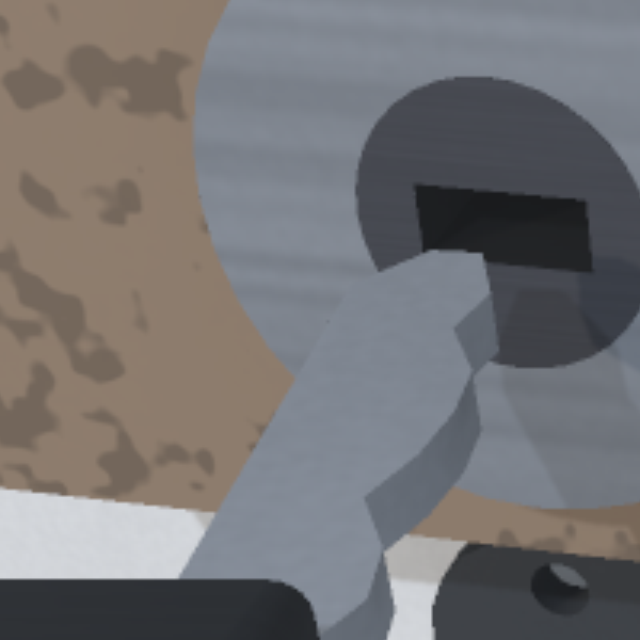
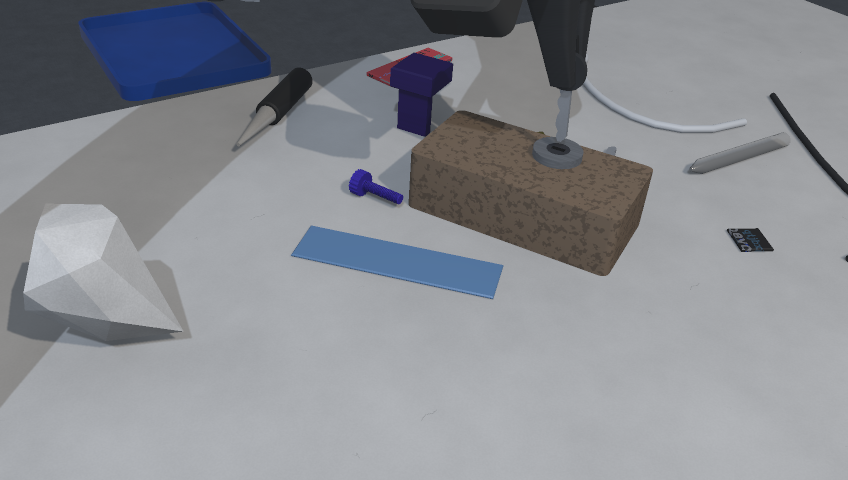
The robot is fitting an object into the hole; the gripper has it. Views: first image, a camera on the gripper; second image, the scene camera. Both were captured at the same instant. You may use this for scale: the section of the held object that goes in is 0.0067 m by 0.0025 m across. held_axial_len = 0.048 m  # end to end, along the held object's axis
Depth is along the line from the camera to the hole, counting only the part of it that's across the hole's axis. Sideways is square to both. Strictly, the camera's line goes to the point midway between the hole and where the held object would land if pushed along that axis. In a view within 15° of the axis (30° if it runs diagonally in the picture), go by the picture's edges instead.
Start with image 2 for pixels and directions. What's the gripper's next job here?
Swing the object's rear end 3.7 degrees right and 3.6 degrees to the near side, pivoting on its tip. Then slide it straight in.
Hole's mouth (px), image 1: (504, 228)
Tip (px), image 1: (461, 280)
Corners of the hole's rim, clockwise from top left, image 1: (413, 183), (586, 199), (593, 273), (424, 256)
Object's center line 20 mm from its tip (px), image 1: (308, 574)
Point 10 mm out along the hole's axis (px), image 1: (419, 340)
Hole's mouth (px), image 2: (558, 148)
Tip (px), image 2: (559, 140)
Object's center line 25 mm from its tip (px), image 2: (564, 96)
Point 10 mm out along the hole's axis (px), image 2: (561, 132)
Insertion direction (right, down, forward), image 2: [-0.06, 0.81, 0.59]
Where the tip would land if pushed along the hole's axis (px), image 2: (558, 149)
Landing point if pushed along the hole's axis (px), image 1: (503, 225)
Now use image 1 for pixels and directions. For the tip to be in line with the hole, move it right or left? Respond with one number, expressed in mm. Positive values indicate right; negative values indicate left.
0
